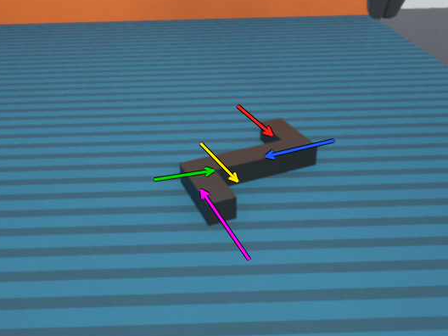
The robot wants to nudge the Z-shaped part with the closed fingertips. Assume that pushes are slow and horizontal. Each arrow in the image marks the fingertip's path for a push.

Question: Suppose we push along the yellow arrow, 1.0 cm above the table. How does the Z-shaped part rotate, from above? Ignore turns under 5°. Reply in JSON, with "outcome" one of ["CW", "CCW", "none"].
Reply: {"outcome": "CCW"}
